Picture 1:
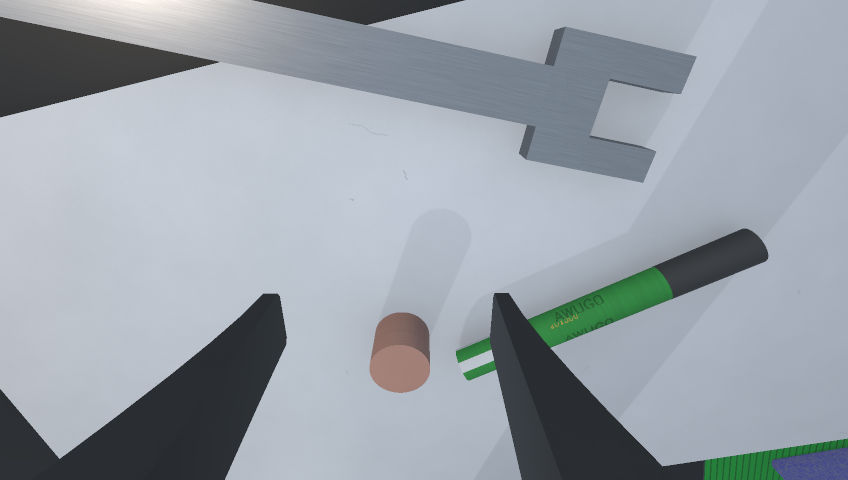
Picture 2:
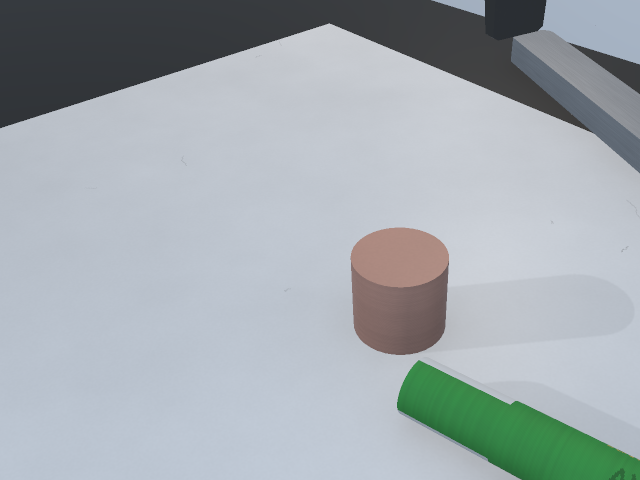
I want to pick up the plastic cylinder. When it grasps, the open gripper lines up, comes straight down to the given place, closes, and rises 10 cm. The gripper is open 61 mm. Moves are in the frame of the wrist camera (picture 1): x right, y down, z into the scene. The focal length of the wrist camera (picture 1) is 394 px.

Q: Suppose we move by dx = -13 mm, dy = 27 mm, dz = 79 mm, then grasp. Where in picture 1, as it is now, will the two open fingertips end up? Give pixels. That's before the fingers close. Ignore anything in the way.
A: [314, 341] and [438, 341]

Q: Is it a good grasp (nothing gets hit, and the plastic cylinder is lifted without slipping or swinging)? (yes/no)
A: yes

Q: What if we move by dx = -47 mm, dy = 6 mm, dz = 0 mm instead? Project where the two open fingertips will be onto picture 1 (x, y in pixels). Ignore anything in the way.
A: [123, 338] and [332, 337]

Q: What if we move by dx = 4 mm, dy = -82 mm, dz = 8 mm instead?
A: [306, 51] and [501, 51]

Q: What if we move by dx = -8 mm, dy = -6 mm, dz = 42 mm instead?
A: [301, 280] and [454, 280]

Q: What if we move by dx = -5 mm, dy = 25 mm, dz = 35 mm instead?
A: [304, 363] and [464, 363]

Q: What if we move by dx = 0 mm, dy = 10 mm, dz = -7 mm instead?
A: [274, 357] and [495, 356]

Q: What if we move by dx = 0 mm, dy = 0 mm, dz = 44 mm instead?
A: [322, 296] and [473, 295]

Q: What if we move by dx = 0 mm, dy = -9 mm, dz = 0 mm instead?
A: [283, 285] and [491, 284]

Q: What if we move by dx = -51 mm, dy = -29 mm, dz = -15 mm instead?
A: [62, 216] and [301, 216]
